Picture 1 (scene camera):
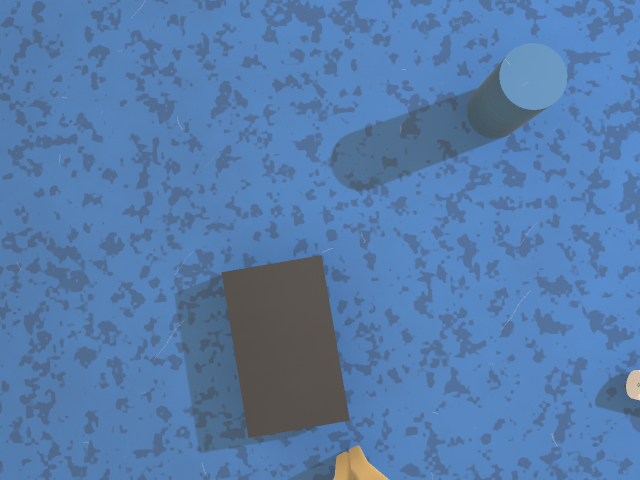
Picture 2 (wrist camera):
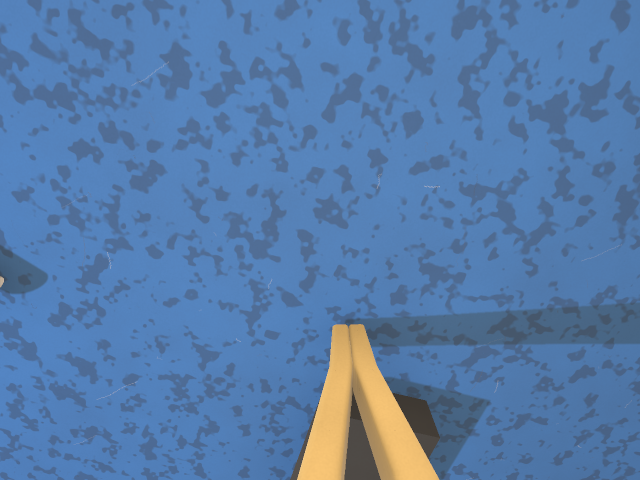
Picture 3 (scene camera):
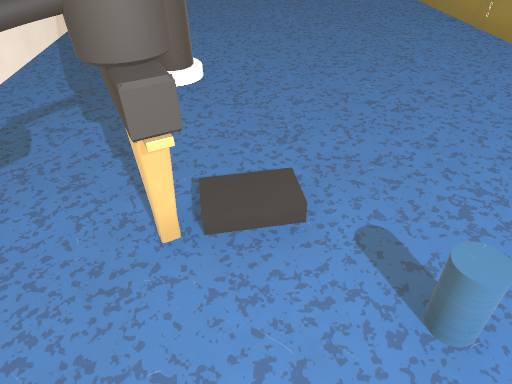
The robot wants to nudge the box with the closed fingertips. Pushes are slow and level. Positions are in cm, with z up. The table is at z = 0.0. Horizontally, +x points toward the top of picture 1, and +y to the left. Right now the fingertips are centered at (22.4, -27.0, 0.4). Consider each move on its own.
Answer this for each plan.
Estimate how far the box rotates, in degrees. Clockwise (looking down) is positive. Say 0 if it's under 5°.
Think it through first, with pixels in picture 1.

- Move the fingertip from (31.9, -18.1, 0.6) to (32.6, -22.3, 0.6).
Center of mass: (286, 343)
Path: (195, 294) to (269, 281)
Looking along the push, its line passes 3.5 cm left of the center of mass.
Pushing on the left turns it clockwise.
Answer: 28

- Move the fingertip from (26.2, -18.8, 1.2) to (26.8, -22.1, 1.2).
Center of mass: (286, 343)
Path: (205, 399) to (265, 388)
Looking along the push, its line passes 2.2 cm right of the center of mass.
Pushing on the right turns it counterclockwise.
Answer: -18

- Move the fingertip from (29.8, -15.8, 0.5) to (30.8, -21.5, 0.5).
Center of mass: (286, 343)
Path: (154, 331) to (256, 314)
Looking along the push, its line passes 1.8 cm left of the center of mass.
Pushing on the left turns it clockwise.
Answer: 18

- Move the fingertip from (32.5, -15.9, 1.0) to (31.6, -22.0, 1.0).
Center of mass: (286, 343)
Path: (155, 283) to (264, 300)
Looking along the push, its line passes 2.1 cm left of the center of mass.
Pushing on the left turns it clockwise.
Answer: 24

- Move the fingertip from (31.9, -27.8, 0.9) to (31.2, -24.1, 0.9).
Center of mass: (286, 343)
Path: (368, 295) to (301, 306)
Looking along the push, its line passes 1.8 cm right of the center of mass.
Pushing on the right turns it counterclockwise.
Answer: -22

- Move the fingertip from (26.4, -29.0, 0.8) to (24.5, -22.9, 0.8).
Center of mass: (286, 343)
Path: (390, 394) to (279, 428)
Looking along the push, its line passes 4.4 cm left of the center of mass.
Pushing on the left turns it clockwise.
Answer: 40

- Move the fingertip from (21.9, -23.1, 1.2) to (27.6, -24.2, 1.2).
Center of mass: (286, 343)
Path: (282, 478) to (302, 372)
Looking along the push, its line passes 1.2 cm right of the center of mass.
Pushing on the right turns it counterclockwise.
Answer: -15

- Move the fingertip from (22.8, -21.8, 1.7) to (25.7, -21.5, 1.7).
Center of mass: (286, 343)
Path: (257, 465) to (253, 410)
Looking along the push, its line passes 2.1 cm left of the center of mass.
Pushing on the left turns it clockwise.
Answer: 9
